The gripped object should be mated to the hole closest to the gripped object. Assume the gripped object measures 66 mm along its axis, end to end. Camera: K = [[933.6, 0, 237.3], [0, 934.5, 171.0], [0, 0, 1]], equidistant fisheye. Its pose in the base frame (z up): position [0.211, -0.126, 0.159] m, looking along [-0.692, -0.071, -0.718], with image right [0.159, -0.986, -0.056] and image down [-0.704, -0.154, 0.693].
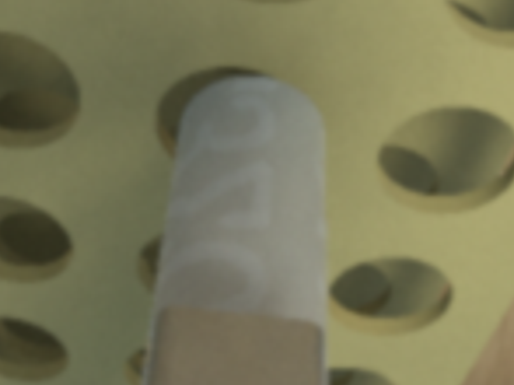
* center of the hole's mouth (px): [231, 127]
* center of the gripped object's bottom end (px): [252, 131]
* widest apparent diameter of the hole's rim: 153 px
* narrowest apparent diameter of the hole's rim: 115 px
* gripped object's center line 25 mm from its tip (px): [242, 283]
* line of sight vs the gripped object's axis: 41°
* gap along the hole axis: 1.4 mm
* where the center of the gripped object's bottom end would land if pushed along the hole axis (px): [253, 124]

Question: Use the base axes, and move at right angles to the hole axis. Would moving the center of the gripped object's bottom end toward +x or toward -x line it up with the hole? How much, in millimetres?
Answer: -x, 1.1 mm

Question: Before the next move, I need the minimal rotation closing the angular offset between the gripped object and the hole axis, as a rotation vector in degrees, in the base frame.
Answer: [0, -1, 0]

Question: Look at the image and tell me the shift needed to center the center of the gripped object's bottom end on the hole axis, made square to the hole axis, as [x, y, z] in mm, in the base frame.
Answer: [-1.1, 2.6, 0.0]

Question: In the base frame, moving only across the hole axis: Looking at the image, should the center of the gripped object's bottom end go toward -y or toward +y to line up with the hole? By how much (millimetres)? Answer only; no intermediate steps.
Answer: +y, 2.6 mm

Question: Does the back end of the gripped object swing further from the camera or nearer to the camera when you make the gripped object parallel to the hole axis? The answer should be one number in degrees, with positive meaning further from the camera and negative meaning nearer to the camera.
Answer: 1

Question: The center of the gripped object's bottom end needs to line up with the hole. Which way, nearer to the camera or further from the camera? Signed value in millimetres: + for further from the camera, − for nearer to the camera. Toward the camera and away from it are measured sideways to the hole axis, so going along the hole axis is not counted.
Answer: 0.9

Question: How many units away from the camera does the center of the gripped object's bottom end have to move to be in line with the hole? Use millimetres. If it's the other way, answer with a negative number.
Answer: 0.9
